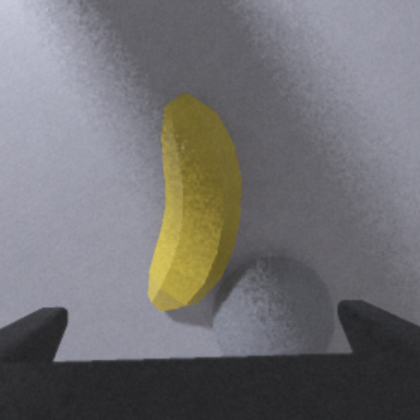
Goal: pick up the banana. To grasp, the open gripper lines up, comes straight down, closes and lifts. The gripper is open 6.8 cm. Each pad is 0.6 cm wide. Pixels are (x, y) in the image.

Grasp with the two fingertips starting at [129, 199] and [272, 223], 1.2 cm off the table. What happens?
It's held firmly, and lifts cleanly.
